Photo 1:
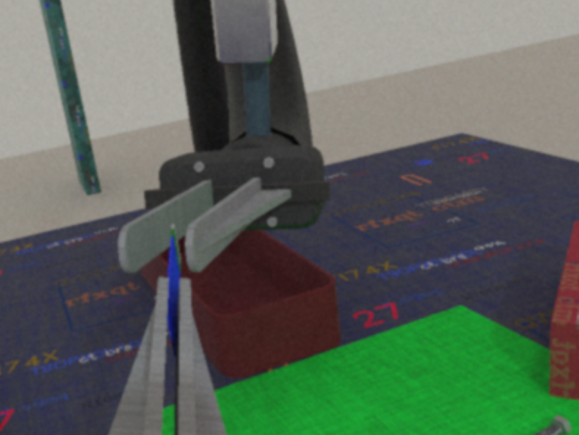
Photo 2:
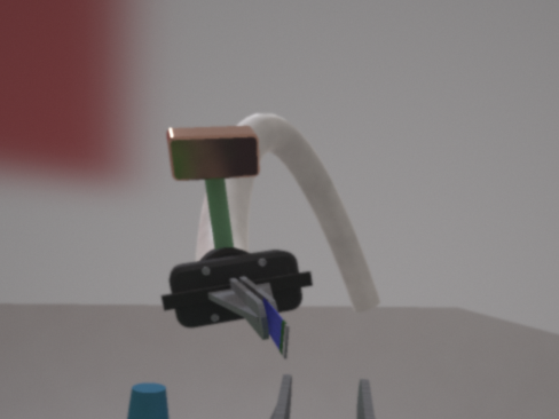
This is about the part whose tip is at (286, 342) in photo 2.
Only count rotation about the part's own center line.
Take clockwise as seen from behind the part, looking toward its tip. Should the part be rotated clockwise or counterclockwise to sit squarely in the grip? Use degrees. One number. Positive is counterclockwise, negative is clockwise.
-13
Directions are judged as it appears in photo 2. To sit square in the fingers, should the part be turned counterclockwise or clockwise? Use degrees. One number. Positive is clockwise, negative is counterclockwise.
-13
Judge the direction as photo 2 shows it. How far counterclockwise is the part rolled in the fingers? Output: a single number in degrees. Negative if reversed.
-13
